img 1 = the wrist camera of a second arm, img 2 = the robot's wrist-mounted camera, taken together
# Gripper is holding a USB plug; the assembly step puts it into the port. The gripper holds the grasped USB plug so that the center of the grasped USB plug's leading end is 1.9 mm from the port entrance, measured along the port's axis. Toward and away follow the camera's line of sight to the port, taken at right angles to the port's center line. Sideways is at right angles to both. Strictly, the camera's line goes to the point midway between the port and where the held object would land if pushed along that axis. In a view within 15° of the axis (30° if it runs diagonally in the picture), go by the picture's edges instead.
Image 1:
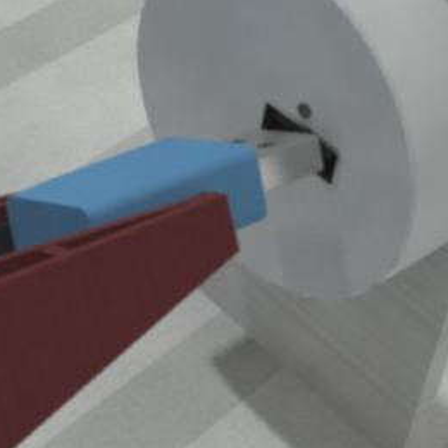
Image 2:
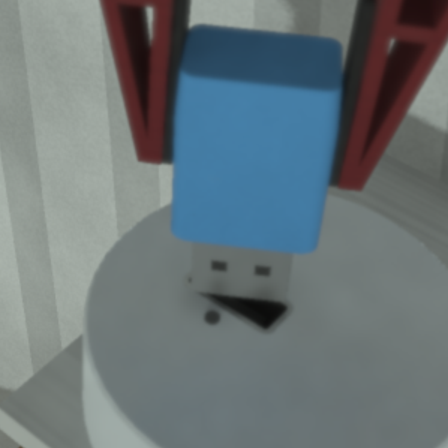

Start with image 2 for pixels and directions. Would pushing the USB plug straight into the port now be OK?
No. Swing the USB plug's back end 5.4° further from the camera, pivoting on its tip. Roll it 31.6° clockwise, as seen from its back end. Then push it straight in.
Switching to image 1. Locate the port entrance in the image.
(298, 142)
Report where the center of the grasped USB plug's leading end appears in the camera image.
(287, 148)
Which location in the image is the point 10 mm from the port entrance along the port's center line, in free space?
(241, 172)
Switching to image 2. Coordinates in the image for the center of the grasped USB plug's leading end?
(239, 283)
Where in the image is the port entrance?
(237, 294)
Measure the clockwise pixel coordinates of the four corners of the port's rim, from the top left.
(186, 281), (210, 259), (289, 307), (266, 331)
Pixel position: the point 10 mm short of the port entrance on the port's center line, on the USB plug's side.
(244, 237)
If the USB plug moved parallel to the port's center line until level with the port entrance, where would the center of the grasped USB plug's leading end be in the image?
(237, 294)
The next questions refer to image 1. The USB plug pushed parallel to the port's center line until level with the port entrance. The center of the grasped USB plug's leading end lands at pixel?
(298, 143)
